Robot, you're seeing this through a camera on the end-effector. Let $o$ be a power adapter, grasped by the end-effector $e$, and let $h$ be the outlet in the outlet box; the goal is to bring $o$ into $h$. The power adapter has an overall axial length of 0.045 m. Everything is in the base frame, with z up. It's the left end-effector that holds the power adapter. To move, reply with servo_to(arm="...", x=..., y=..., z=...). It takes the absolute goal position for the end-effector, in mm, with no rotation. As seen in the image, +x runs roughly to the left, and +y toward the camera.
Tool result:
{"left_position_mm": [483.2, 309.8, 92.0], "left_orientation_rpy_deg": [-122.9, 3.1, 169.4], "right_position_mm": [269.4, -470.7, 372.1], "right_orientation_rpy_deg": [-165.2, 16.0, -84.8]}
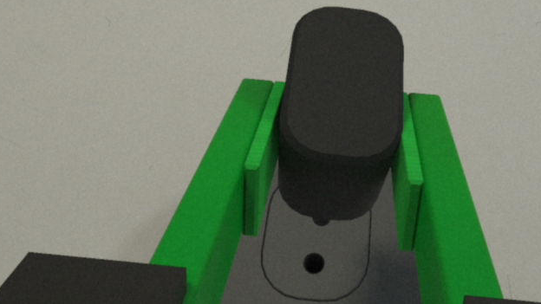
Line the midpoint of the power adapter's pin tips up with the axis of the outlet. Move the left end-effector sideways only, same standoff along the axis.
servo_to(arm="left", x=486.4, y=306.7, z=92.0)
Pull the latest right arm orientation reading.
[-165.2, 16.0, -84.8]
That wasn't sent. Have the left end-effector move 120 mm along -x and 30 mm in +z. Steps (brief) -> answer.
Now at [483.2, 309.8, 92.0]
Move by [-120.0, 0.0, 30.0]
x: 483.2 - 120.0 = 363.2
y: 309.8 + 0.0 = 309.8
z: 92.0 + 30.0 = 122.0
Final answer: servo_to(arm="left", x=363.2, y=309.8, z=122.0)
